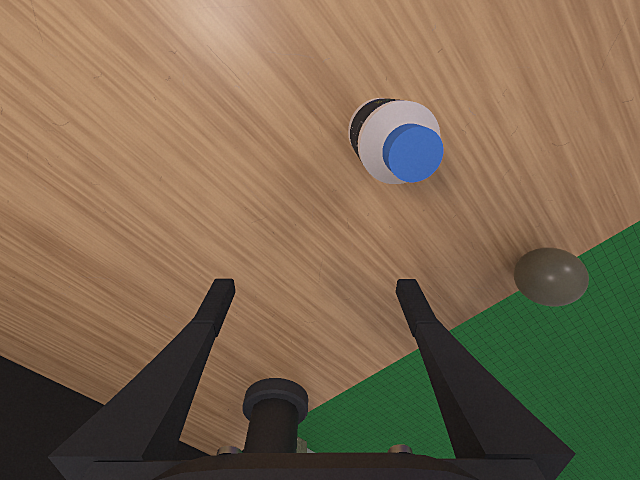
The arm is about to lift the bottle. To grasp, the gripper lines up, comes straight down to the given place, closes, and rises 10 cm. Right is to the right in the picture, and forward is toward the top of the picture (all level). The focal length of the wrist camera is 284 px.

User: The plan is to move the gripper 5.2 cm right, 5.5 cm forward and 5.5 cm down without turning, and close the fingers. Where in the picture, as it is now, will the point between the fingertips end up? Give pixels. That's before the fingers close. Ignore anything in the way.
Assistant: (406, 149)

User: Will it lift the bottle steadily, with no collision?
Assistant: Yes.
